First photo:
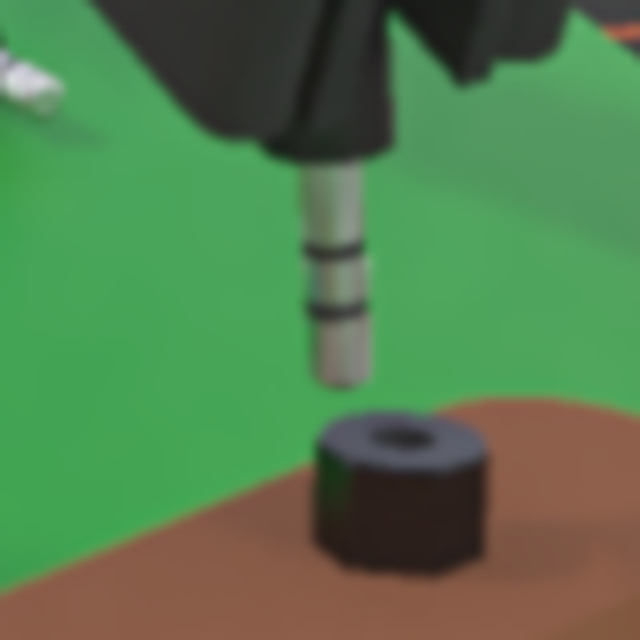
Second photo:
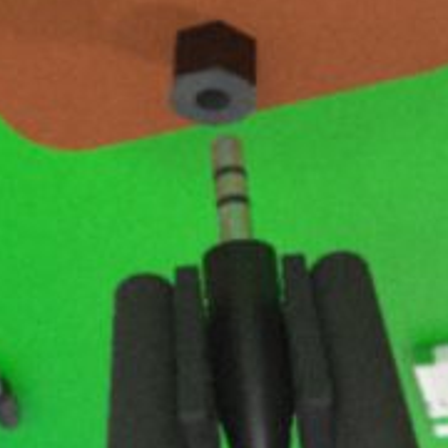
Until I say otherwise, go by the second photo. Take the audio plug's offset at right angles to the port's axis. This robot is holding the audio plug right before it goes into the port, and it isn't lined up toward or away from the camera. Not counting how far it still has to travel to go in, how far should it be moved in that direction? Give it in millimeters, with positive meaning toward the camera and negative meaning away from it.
+4.2 mm

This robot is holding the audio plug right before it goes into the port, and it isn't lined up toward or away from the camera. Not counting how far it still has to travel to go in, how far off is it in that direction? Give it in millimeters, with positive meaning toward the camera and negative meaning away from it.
-4.2 mm

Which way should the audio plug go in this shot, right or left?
It should go left.

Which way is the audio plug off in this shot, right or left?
It's off to the right.

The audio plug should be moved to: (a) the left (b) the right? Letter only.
a

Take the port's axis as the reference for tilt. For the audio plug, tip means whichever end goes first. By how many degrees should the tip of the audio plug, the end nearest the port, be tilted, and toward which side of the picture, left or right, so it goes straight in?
6° to the right

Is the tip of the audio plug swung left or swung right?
It's swung left.

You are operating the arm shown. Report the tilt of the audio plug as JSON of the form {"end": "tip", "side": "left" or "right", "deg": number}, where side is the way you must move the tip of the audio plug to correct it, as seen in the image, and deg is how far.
{"end": "tip", "side": "right", "deg": 6}
